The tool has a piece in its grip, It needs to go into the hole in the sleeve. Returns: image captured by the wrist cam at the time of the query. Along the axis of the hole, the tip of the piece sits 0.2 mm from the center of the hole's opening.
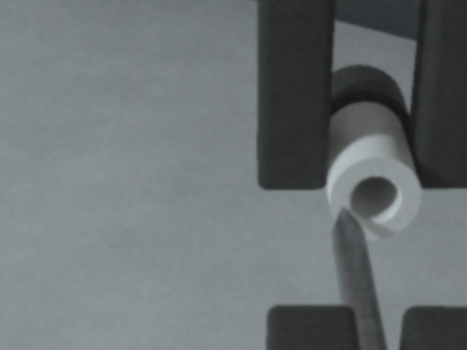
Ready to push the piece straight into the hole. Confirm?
No. Swing the piece's back end 4.4° towards the camera, pivoting on its tip. Move the piece 0.45 cm right. Then slide it straight in.

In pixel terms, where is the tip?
(343, 208)

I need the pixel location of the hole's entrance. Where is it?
(375, 199)

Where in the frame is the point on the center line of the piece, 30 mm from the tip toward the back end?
(367, 345)

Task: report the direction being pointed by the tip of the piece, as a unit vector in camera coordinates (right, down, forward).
[-0.01, -0.68, 0.74]

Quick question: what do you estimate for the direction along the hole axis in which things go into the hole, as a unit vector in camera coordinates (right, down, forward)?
[0.01, -0.62, 0.78]

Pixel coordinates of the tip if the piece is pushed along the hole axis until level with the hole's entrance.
(342, 208)
